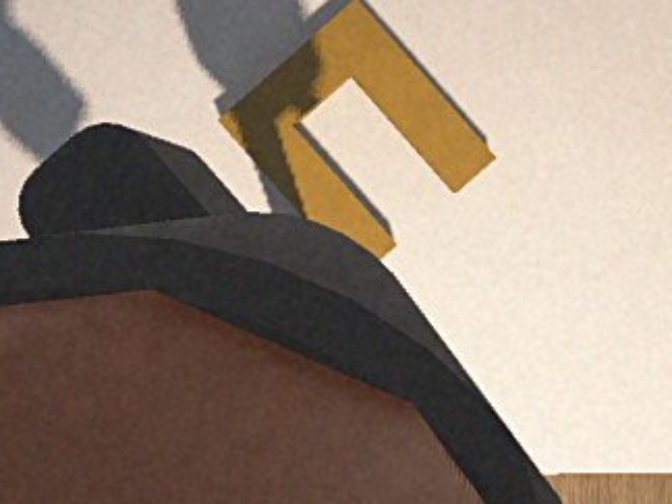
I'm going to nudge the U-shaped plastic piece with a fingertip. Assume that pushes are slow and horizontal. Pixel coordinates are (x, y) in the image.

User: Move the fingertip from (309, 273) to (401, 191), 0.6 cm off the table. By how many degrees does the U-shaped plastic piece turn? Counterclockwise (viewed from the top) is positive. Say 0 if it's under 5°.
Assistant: 29
